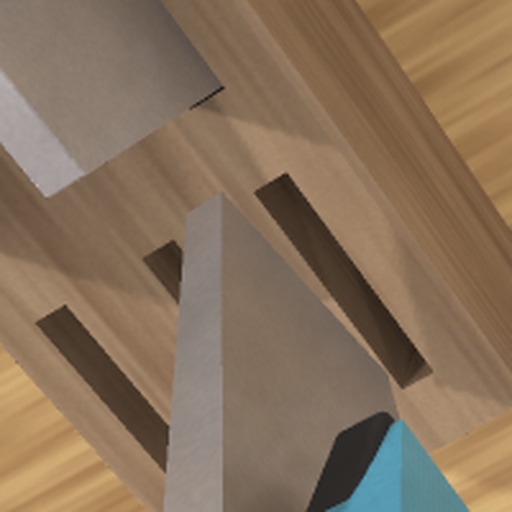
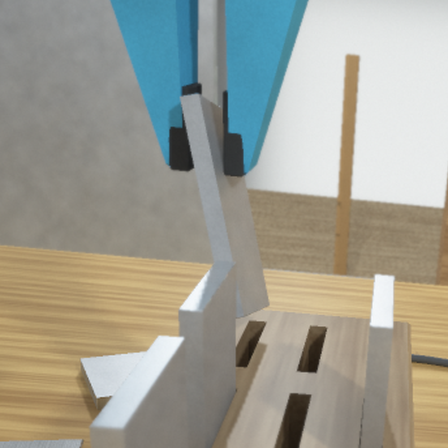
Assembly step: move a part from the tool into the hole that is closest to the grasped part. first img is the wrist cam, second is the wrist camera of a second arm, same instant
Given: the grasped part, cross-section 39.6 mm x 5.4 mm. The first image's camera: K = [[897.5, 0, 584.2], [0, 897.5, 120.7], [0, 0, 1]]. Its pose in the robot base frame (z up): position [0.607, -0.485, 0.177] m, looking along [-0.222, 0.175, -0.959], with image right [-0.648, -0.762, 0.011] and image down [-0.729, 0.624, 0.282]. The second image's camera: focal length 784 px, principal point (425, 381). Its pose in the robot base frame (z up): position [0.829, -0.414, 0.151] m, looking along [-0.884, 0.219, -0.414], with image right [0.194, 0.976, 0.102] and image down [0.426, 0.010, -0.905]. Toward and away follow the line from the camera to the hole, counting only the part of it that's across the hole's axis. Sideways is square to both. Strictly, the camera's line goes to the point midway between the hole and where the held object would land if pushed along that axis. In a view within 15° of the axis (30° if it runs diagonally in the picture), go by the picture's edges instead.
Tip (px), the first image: (294, 299)
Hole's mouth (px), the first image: (346, 285)
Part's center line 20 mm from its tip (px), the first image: (306, 383)
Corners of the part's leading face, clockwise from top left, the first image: (186, 213), (221, 190), (387, 373), (357, 394)
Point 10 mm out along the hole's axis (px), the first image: (330, 316)
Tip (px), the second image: (249, 312)
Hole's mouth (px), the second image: (248, 342)
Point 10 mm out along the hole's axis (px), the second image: (248, 314)
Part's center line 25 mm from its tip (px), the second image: (233, 233)
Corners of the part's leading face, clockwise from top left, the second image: (226, 320), (254, 308), (269, 305), (244, 317)
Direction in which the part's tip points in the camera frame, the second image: [0.16, 0.97, 0.18]
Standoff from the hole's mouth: 12.7 mm
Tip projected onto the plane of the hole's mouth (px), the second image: (249, 349)
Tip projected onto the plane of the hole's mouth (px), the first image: (319, 261)
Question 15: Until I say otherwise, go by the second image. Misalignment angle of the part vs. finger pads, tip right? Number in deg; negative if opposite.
15
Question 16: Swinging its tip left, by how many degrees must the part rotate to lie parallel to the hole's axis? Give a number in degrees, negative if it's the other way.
12
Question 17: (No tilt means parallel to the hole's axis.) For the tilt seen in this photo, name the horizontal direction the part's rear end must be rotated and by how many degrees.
Right, 12°
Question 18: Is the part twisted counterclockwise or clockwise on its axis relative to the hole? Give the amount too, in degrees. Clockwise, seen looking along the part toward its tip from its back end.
1° clockwise
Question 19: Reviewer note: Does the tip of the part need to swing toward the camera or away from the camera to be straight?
The tip needs to swing 17° away from the camera.
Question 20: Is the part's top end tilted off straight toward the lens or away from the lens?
Away from the lens, 17 degrees.
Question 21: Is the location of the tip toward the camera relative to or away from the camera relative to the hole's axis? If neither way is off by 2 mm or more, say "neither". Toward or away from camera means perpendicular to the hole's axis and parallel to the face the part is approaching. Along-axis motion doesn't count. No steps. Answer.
Toward
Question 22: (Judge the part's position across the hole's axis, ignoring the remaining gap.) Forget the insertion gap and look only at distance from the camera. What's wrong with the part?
Too close to the camera.
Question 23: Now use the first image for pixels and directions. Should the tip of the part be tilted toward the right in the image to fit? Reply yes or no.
yes
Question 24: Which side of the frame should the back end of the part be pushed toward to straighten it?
Left
